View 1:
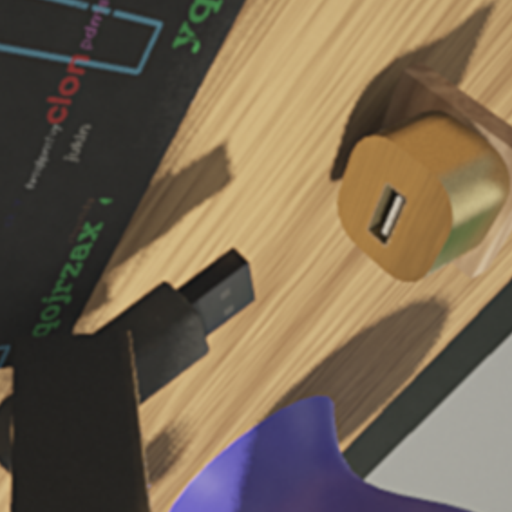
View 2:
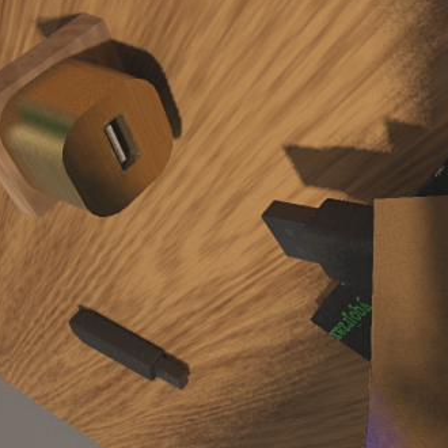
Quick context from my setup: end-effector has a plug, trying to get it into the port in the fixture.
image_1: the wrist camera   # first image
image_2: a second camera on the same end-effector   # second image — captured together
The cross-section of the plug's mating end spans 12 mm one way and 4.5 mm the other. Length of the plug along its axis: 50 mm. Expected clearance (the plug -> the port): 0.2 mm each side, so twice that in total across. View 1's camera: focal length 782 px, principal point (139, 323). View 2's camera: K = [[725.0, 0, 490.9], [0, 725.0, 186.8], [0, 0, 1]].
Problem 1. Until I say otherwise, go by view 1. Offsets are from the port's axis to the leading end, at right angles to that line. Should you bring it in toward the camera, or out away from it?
Out away from it
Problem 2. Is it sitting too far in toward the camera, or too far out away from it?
Too far in toward the camera
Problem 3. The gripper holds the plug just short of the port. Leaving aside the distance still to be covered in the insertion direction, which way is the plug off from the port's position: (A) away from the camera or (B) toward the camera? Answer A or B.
B
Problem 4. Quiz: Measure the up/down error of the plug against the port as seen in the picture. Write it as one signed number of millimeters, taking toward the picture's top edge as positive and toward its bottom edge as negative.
+2.2 mm
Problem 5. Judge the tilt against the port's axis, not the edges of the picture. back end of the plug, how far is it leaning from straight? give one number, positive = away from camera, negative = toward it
+14°
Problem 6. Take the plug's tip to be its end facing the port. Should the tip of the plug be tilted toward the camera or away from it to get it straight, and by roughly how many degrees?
Away from the camera, 14°
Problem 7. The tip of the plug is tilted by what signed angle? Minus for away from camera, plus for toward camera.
+14°
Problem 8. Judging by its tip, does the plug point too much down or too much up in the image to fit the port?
up
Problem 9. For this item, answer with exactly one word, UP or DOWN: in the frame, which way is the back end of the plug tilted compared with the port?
DOWN
